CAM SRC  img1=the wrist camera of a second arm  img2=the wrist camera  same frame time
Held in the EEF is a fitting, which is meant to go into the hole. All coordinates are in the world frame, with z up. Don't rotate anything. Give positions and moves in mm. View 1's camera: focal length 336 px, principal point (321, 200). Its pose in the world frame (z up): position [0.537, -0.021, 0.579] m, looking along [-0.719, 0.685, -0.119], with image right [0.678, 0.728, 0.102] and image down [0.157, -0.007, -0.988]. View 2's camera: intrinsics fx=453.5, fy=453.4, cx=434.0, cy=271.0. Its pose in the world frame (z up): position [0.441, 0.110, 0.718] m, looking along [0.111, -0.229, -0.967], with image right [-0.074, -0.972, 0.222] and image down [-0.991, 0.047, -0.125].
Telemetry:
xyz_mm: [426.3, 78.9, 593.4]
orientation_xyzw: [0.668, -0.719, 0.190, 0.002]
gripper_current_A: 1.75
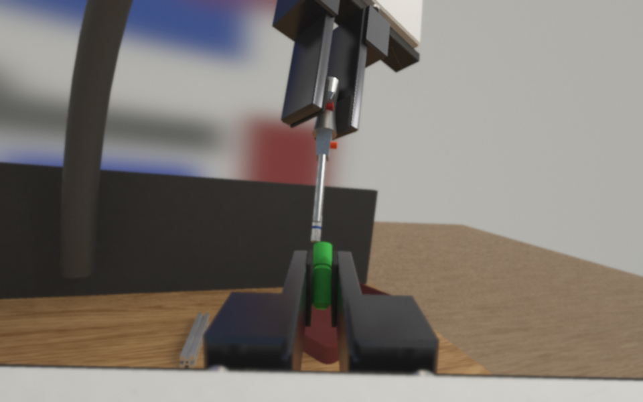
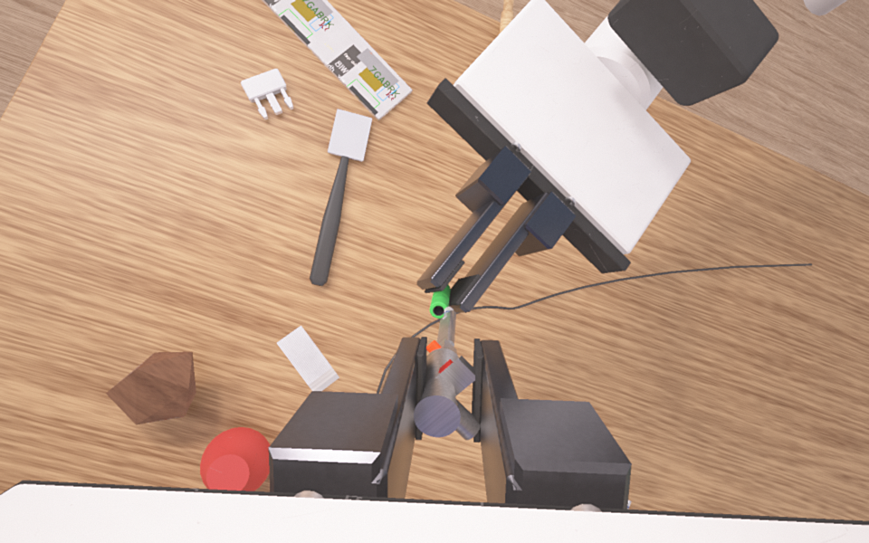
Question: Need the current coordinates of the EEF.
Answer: [426.3, 78.9, 593.4]
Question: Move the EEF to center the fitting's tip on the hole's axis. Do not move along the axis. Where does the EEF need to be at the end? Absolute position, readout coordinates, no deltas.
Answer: [426.7, 82.7, 592.2]
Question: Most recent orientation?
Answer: [0.668, -0.719, 0.190, 0.002]
